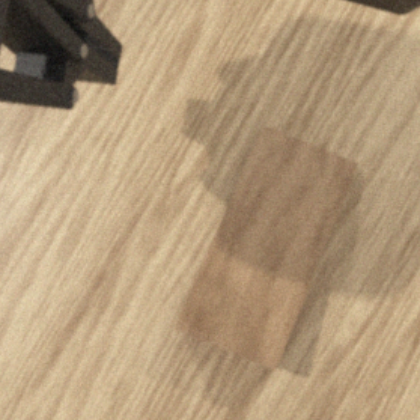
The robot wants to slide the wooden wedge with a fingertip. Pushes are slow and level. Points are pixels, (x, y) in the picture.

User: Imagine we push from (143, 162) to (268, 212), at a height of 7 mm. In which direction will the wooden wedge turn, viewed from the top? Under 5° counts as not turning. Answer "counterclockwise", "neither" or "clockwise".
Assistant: clockwise
